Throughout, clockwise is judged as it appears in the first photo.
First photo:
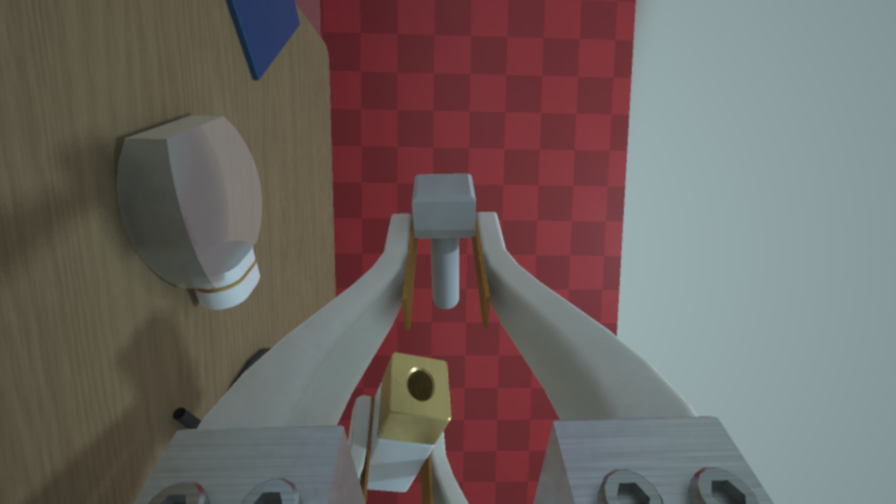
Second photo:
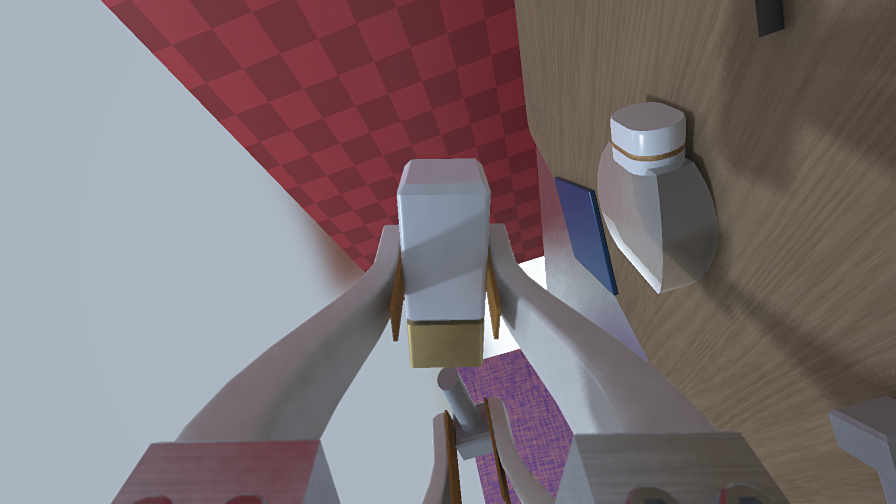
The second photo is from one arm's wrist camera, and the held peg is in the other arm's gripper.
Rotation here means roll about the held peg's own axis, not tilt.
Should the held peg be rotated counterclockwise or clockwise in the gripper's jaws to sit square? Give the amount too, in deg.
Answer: 0°
